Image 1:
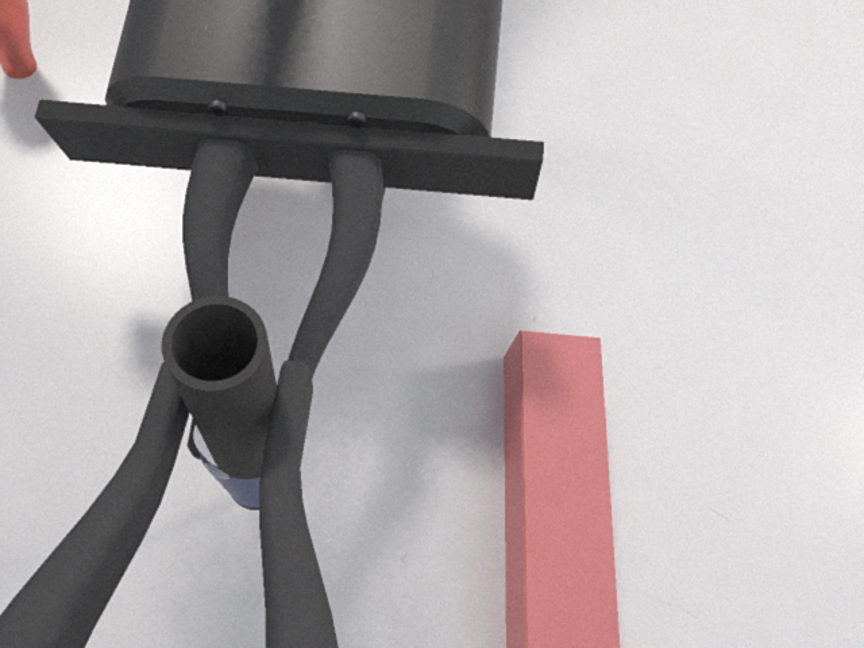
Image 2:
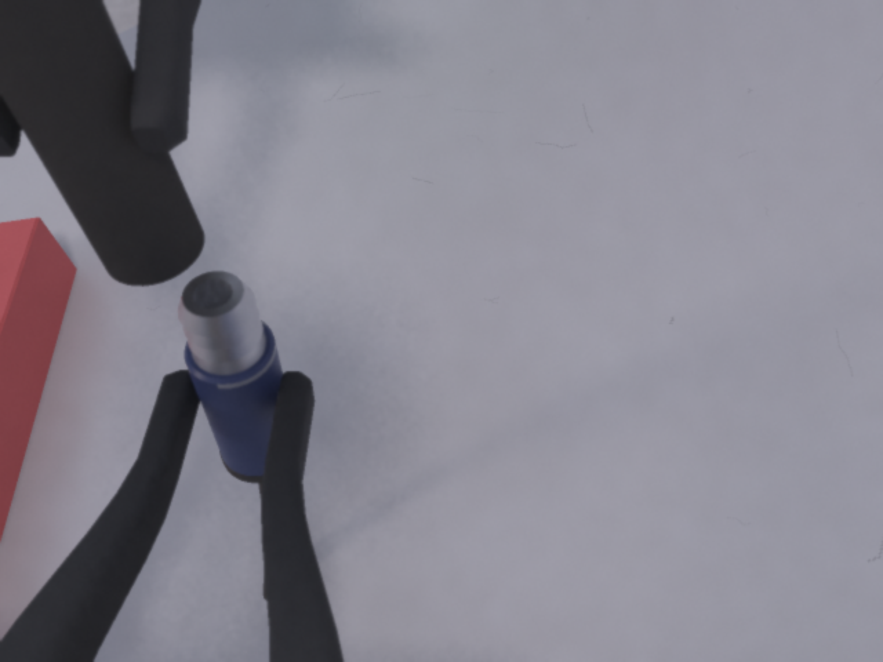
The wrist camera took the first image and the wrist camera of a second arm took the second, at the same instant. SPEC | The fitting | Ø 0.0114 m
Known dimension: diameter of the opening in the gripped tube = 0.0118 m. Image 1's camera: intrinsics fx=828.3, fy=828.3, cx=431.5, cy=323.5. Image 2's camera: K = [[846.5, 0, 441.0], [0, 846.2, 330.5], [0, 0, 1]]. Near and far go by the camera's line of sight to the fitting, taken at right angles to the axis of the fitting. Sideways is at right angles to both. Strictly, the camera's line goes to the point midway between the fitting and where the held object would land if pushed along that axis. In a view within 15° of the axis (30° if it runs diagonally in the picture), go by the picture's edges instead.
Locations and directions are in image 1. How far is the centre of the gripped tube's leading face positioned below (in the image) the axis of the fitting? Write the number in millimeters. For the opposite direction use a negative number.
4.6

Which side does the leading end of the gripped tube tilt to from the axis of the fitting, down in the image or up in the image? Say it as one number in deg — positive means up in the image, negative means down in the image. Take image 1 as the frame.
0

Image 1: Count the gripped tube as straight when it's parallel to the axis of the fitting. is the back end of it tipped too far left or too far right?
right

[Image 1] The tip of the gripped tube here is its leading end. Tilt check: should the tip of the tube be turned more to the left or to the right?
right
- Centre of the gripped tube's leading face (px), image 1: (248, 443)
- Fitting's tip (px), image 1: (218, 427)
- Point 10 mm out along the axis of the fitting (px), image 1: (206, 411)
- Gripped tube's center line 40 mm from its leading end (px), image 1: (223, 366)
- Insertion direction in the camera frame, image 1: [-0.01, 0.42, 0.91]
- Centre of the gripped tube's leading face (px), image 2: (155, 249)
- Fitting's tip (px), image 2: (212, 293)
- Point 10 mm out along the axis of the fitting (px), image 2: (197, 244)
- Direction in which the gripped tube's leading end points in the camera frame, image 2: [0.09, 0.61, 0.78]
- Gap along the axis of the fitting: 4.9 mm
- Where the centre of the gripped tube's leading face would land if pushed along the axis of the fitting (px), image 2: (164, 272)
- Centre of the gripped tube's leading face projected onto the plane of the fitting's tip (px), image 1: (253, 450)
